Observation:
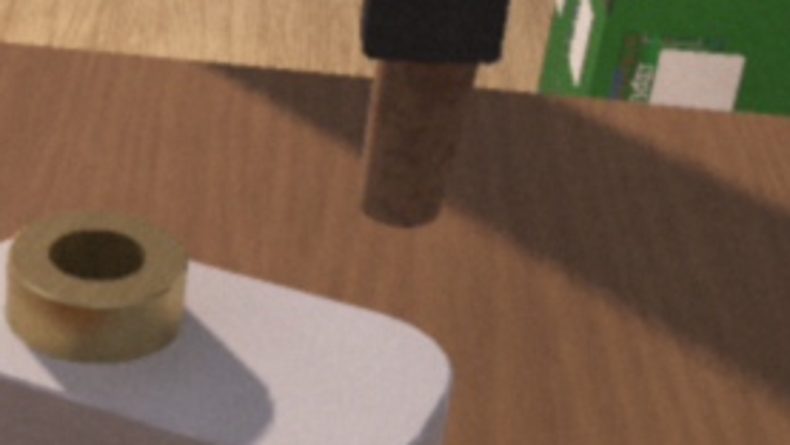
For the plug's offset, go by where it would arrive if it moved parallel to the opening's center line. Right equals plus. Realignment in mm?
-35 mm
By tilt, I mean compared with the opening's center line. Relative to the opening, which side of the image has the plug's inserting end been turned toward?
Left
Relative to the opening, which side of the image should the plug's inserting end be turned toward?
Right
